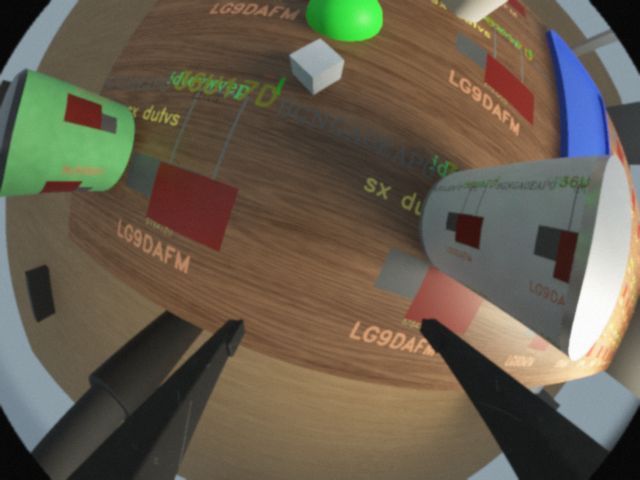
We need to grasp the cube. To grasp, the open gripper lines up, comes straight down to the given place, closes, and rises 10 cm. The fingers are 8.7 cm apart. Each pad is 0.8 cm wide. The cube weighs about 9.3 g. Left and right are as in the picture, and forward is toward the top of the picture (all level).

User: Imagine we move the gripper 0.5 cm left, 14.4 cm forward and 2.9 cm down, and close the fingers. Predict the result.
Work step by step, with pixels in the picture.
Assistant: Open fingertips: (250, 65) and (393, 69)
Their height above the table: 1.4 cm
Way in: clear.
The fingers overlap it by 0.8 cm from their tips.
Width at the pads: 3.0 cm
Once gripped, the pads press on it head-on.
Weight: about 9.3 g
Center of mass: (316, 66), 0.2 cm horizontally from the middle of where it's gripped
The pads can hold that.
Answer: It's held firmly, and lifts cleanly.
